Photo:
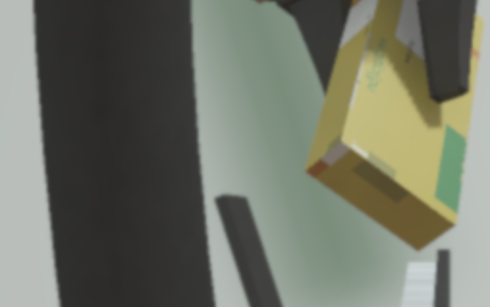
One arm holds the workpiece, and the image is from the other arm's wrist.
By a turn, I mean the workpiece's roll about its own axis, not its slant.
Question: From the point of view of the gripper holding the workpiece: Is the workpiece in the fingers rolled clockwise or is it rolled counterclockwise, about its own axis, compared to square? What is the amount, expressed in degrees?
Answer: Clockwise, 20°
